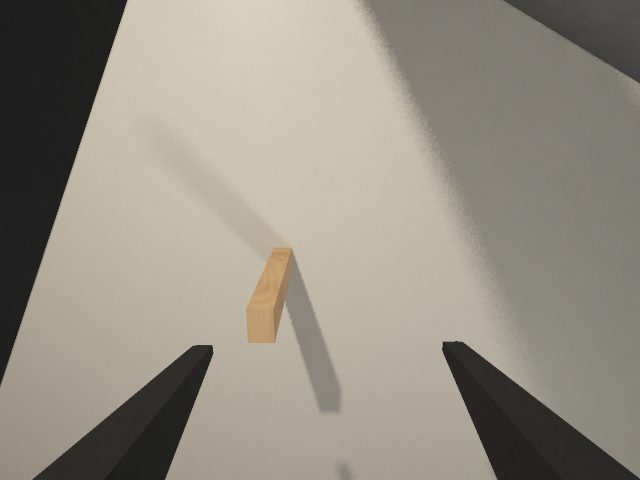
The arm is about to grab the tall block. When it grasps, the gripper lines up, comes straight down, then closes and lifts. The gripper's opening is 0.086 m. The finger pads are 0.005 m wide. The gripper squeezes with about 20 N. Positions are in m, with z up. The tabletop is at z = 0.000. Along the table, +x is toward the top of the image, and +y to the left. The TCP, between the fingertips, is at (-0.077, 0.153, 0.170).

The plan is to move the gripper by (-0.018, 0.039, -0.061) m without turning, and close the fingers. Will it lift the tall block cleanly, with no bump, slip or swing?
Yes

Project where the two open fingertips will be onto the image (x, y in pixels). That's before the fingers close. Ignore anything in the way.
(176, 317) and (333, 314)

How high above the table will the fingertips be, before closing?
0.109 m
